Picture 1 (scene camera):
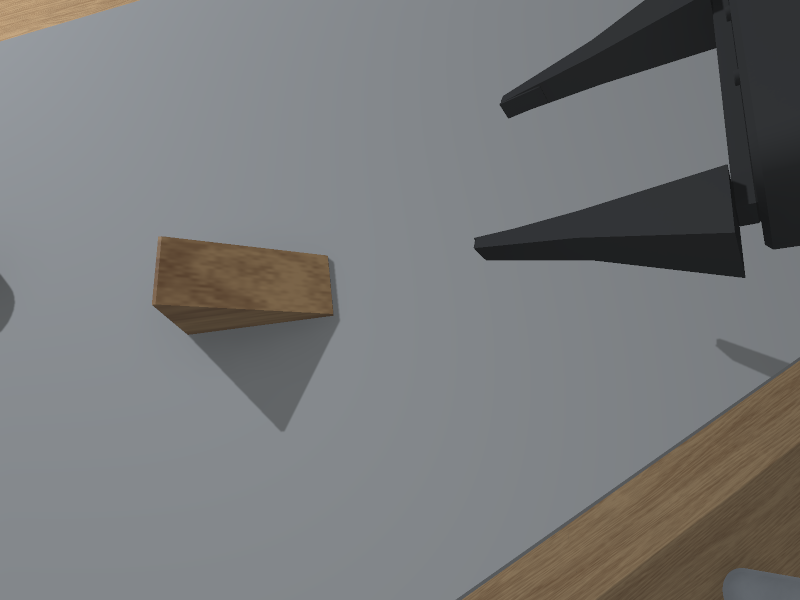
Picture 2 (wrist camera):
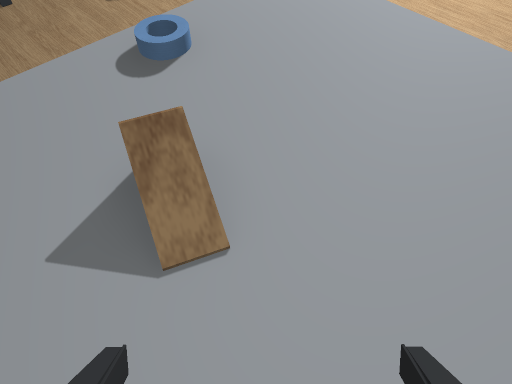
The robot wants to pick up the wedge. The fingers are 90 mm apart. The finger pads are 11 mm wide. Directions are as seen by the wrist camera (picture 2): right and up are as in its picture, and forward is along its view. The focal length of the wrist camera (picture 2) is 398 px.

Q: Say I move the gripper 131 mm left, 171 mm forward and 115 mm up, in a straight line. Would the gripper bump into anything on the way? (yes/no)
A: yes
